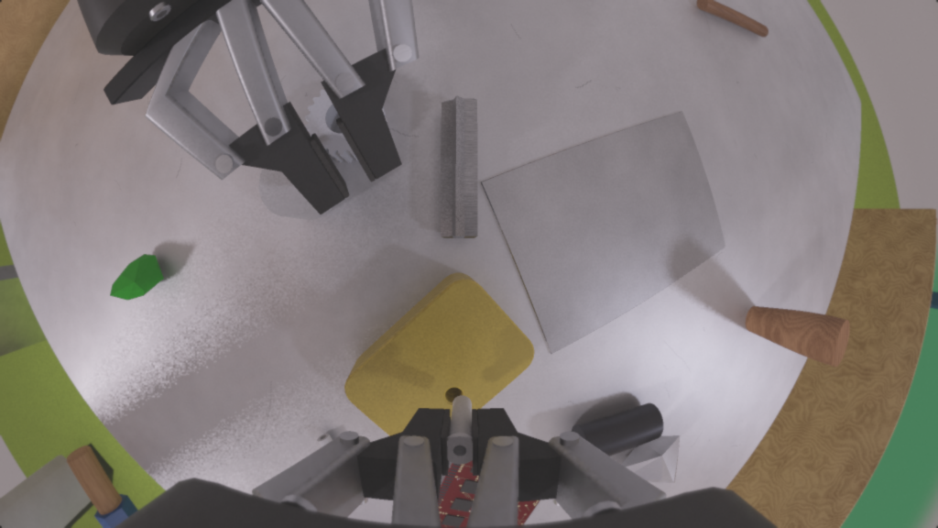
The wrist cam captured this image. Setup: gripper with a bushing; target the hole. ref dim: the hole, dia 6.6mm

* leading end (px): (462, 403)
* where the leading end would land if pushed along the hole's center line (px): (459, 391)
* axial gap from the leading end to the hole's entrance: 9 mm
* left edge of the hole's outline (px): (445, 397)
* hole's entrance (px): (454, 395)
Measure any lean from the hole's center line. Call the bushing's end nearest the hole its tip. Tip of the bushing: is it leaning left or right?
Right.
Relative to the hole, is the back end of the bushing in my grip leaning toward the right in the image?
No
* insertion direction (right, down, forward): [-0.13, -0.08, 0.99]
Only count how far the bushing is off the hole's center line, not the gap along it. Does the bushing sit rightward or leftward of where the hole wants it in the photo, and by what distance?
Rightward, 2 mm
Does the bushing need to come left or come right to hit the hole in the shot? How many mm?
Left, 2 mm
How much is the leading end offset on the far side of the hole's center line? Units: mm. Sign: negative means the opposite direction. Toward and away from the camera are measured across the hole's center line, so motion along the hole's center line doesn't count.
-1
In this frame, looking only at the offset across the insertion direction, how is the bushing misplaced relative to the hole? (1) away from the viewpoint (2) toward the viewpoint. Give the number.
2
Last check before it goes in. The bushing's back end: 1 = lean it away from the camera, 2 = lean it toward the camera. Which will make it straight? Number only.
1
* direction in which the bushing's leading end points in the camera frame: [0.00, 0.02, 1.00]
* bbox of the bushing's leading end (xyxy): [452, 395, 471, 412]
